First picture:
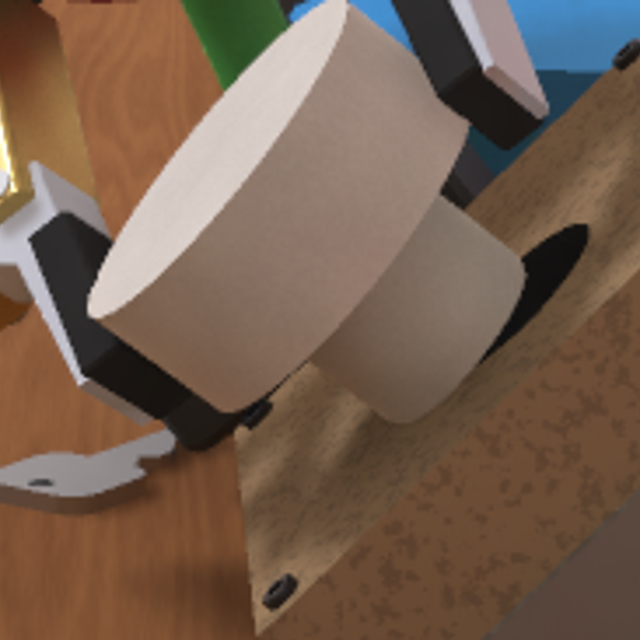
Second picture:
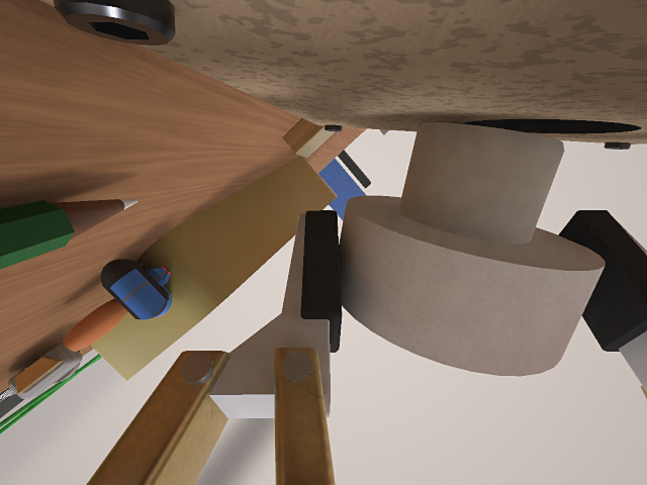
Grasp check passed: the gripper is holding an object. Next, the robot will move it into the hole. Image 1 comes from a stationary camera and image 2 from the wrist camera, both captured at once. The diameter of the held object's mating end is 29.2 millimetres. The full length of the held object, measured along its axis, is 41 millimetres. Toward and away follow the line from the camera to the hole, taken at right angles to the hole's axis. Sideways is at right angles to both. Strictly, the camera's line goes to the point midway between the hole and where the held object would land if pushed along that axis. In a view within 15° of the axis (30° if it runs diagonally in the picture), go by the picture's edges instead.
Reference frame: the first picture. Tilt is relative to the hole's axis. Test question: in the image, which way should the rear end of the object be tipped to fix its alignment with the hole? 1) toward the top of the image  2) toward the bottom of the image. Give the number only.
1
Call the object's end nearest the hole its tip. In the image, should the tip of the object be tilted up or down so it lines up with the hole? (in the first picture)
down
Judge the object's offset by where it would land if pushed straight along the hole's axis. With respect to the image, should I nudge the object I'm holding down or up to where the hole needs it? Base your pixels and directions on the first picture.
up
